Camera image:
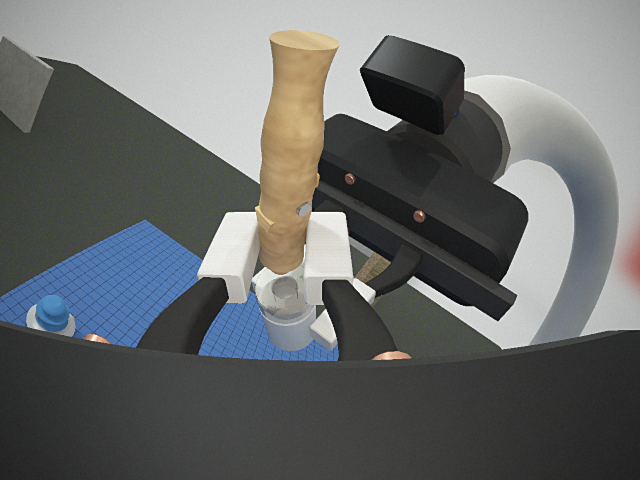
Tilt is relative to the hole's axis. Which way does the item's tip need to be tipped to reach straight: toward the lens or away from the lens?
Toward the lens, by 2°.
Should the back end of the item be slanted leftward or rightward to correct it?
It should be slanted leftward.
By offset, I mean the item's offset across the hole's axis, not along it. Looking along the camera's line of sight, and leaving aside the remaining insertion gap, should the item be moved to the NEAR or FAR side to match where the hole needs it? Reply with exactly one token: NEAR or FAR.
NEAR
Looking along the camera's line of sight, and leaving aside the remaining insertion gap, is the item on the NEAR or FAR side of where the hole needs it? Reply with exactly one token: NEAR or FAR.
FAR
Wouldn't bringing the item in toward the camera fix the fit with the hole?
Yes
